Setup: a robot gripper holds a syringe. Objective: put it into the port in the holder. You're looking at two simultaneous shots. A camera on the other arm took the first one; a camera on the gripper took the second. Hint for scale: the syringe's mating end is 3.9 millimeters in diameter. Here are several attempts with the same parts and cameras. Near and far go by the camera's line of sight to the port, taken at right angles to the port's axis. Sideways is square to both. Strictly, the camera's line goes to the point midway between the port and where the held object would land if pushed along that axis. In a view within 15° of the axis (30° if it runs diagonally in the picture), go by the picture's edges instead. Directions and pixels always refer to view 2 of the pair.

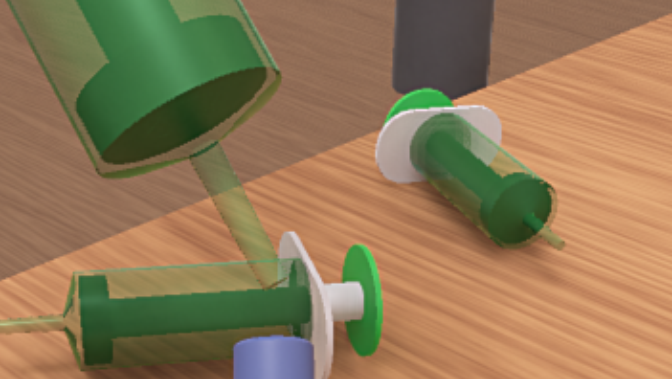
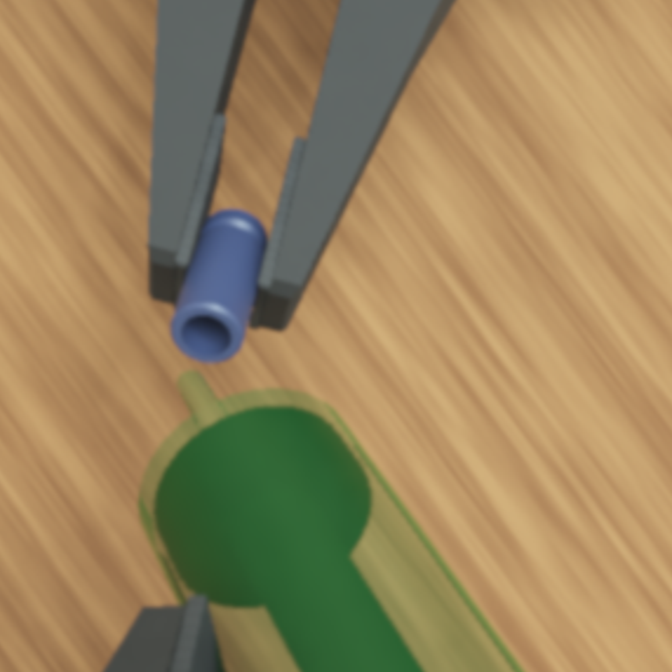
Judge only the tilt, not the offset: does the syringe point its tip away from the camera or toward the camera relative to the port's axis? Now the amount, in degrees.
away, 11.7°

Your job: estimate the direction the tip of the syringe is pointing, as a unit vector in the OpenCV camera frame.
[-0.46, -0.56, 0.69]

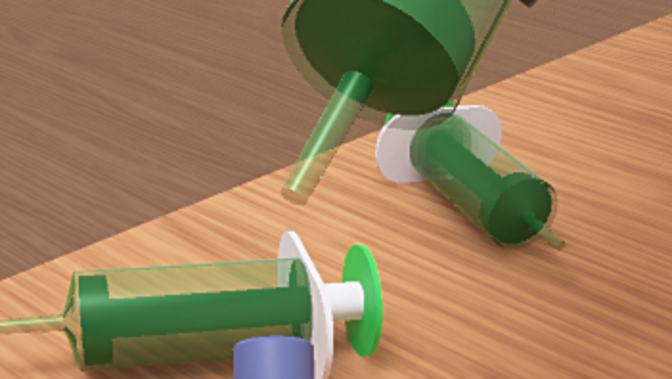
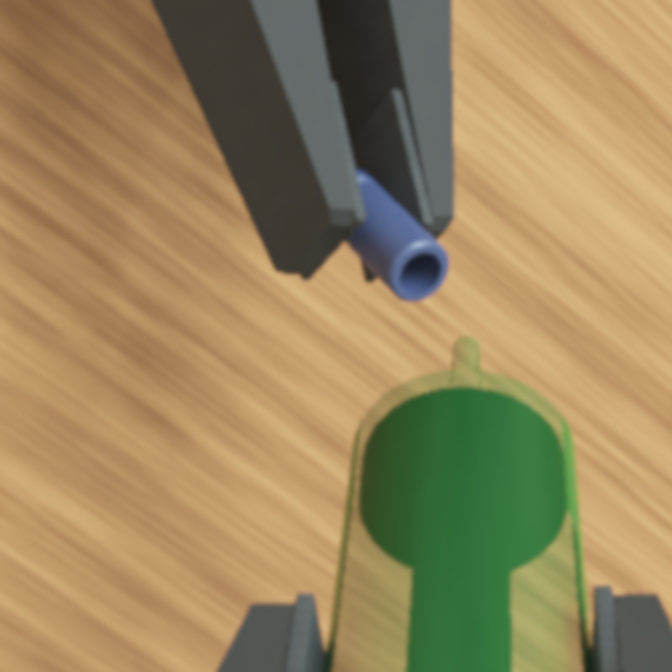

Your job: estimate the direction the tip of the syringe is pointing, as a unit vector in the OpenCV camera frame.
[0.01, -0.65, 0.76]
